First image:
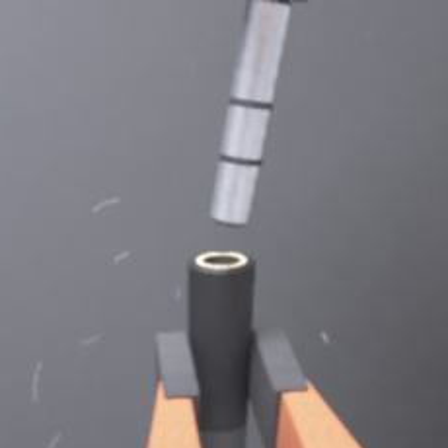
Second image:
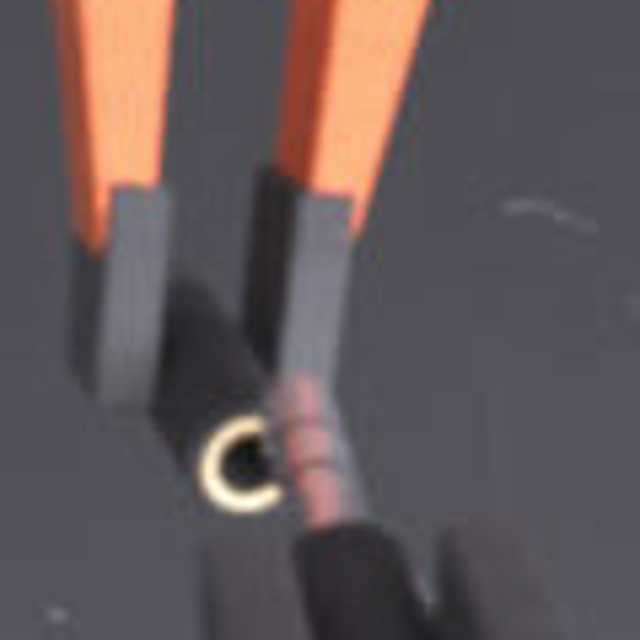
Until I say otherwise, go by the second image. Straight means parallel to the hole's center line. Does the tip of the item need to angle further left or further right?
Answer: Further left

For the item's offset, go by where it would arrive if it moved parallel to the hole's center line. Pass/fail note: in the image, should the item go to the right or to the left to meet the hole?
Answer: To the left

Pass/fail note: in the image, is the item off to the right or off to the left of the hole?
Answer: Off to the right

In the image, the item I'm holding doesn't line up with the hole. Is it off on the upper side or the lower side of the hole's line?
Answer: upper

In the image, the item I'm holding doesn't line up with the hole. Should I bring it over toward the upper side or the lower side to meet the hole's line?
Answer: lower
